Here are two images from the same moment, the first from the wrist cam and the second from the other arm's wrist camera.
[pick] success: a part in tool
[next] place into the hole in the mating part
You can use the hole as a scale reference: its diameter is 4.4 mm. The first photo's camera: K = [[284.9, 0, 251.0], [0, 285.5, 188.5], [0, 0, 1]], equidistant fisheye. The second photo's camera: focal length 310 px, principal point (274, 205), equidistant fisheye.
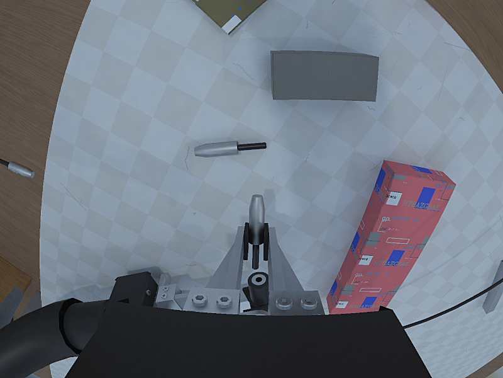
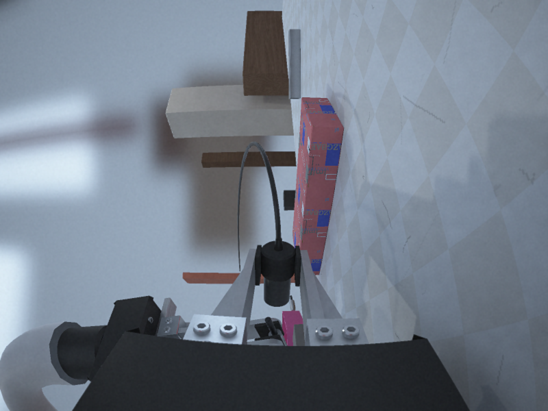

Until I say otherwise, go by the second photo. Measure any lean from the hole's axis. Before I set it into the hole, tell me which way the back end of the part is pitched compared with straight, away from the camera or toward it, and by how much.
Away from the camera by 8.2°

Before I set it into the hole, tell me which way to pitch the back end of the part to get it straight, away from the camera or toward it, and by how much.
Toward the camera by 8.2°

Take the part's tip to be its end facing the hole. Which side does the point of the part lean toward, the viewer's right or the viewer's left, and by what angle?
The viewer's left, 15.8°

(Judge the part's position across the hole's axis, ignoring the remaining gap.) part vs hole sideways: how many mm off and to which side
5 mm, left

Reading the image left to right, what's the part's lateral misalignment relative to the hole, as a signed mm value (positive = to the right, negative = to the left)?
-5 mm
